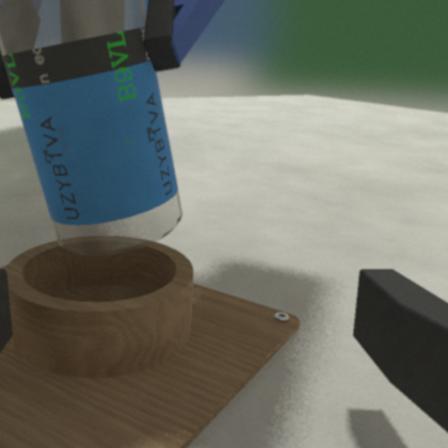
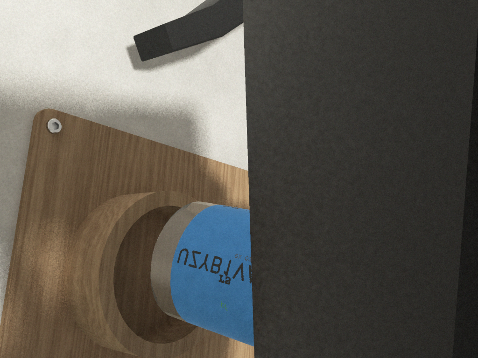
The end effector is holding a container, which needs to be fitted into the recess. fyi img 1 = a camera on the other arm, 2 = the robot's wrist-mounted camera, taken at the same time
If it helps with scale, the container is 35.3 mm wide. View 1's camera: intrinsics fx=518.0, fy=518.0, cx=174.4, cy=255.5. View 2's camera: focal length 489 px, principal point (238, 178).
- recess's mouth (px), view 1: (101, 267)
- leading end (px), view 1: (122, 231)
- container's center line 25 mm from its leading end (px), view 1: (100, 143)
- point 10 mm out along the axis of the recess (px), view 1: (100, 234)
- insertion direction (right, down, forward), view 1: [-0.03, 0.93, 0.38]
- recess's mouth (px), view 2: (171, 273)
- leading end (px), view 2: (187, 257)
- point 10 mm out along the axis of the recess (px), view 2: (192, 274)
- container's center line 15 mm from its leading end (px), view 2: (227, 268)
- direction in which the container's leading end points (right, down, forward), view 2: [-0.82, -0.11, 0.57]
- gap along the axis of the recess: 11 mm
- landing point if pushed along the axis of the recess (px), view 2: (164, 256)
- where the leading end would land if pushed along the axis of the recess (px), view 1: (122, 267)

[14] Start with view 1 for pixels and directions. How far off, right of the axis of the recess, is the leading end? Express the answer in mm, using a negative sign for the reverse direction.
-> 6

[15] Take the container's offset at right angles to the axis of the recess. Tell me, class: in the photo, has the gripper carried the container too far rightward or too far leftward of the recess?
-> It has carried it too far rightward.

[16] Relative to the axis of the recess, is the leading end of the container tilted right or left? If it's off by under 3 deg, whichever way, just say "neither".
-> right

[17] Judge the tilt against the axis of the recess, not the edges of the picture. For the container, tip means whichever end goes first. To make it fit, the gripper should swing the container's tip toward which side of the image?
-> Left

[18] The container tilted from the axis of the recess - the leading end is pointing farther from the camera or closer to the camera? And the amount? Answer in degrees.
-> 1 deg farther

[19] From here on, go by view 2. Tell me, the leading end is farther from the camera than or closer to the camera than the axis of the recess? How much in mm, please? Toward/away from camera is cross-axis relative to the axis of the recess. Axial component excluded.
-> 3 mm closer

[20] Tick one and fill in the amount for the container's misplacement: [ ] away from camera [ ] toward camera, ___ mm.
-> Toward camera, 3 mm

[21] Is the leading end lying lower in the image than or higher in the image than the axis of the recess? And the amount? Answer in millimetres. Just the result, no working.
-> 5 mm higher

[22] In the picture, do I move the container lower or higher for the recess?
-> Move it lower in the picture.

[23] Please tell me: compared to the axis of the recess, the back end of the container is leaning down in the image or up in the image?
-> down
